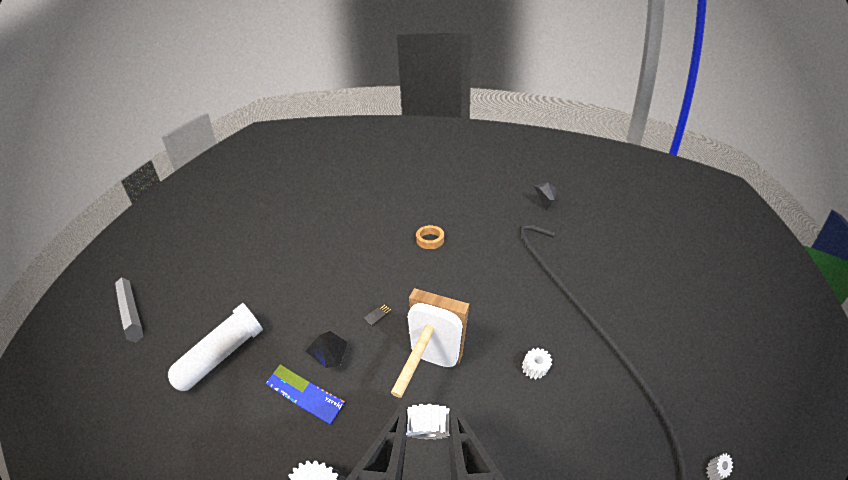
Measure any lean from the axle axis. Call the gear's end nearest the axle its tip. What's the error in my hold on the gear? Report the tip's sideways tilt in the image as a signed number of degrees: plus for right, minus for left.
-21°
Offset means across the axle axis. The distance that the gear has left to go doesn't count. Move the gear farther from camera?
Yes
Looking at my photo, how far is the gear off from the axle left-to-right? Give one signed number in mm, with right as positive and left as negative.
+19.3 mm
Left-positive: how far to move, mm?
19.3 mm
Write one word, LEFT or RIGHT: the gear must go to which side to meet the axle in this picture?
LEFT
